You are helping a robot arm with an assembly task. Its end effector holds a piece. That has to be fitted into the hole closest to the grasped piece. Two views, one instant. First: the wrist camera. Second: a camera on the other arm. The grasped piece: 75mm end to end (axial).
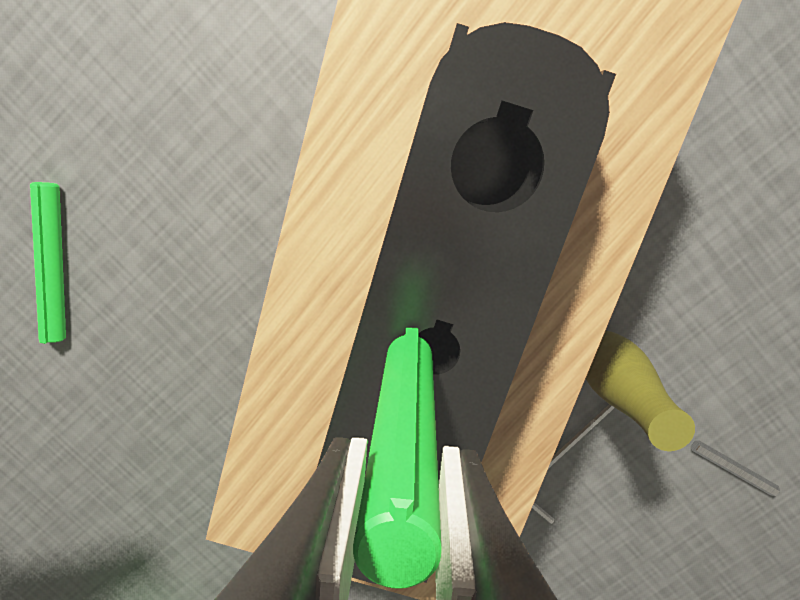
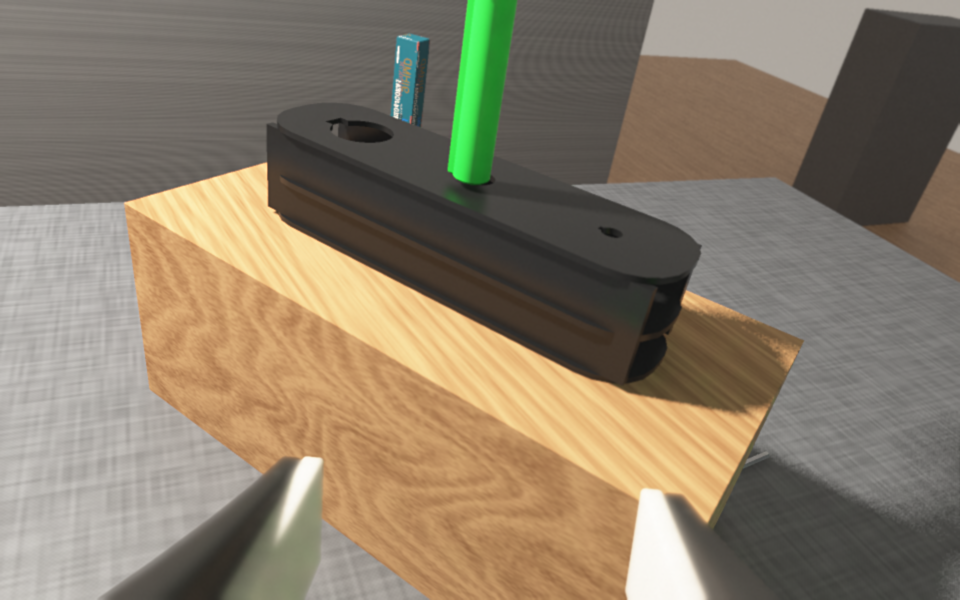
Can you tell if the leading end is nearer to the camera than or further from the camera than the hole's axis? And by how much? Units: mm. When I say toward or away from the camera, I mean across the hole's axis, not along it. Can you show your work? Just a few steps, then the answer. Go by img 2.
Img 2: leading end at (471, 178), hole at (475, 177)
Img 1: leading end at (409, 355), hole at (435, 351)
Let g be the gap along the axis, d the offset away from img 2's camera, and s the offset to the right in img 2
s ≈ -1.2 mm
In img 2 it looks -0.5 mm out along the axis: 0.93 g + 0.37 d = -0.5
In img 1 it looks -6.6 mm across the axis (right is positive): 0.98 d + 0.2 s = -6.6
Solving: g = 2.0 mm, d = -6.5 mm
=> 6.5 mm nearer
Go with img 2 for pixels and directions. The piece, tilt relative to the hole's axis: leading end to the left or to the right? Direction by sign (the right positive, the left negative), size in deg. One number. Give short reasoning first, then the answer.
Leading end at (471, 178)
30 mm back along its center line: (484, 80)
If it were straight, that would be at (485, 81)
The difference has a component of 0.9 px to the left
At about 3.49 px/mm, that's 0.9 / 3.49 = 0.3 mm
Its tail end leans asin(0.3 / 30) = 1° that way, so its leading end points to the right
=> +1
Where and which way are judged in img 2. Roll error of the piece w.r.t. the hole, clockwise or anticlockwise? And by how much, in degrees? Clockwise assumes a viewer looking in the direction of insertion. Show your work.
Across its leading end, its midline runs from (454, 173) to (488, 183)
Matched to the hole, that would run from (456, 172) to (486, 184)
So it's rolled about 12° anticlockwise
=> 12° anticlockwise
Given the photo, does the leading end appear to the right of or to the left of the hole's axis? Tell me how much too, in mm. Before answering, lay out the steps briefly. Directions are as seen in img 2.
Leading end at (471, 178), hole at (475, 177)
Gap along the axis ≈ 2.1 mm
Pushed straight in, it lands at (470, 184)
Its miss has a component of 3.9 px to the left
Scale that way ≈ 3.18 px/mm
Offset = 3.9 / 3.18 = 1.2 mm
=> 1.2 mm left
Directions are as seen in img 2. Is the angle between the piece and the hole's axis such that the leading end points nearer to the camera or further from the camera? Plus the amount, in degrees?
0°
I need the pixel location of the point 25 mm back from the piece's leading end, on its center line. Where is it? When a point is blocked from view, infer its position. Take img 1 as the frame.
(407, 394)
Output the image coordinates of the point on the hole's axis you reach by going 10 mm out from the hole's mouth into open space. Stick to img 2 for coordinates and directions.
(479, 147)
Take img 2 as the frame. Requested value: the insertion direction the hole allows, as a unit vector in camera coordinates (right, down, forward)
[-0.14, 0.84, 0.53]
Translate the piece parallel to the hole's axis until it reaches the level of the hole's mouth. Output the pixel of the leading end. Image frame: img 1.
(409, 352)
